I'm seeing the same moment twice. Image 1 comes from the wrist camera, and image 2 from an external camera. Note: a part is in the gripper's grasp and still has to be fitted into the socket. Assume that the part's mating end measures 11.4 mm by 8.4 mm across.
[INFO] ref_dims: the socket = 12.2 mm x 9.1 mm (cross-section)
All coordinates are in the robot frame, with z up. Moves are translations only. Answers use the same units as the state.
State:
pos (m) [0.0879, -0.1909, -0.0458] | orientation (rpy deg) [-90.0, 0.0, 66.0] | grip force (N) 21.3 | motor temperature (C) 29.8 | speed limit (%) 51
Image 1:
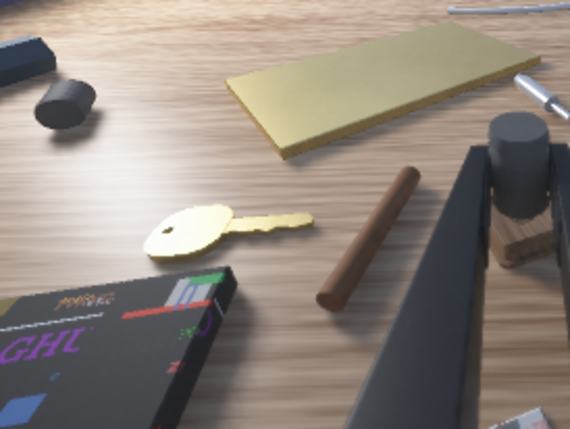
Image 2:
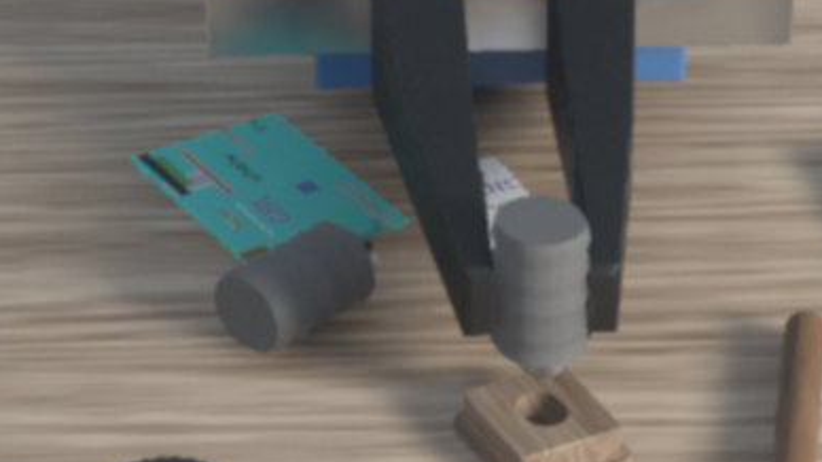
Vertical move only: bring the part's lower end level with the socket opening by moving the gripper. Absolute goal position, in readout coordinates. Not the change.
[0.0879, -0.1909, -0.0519]
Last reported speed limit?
51%
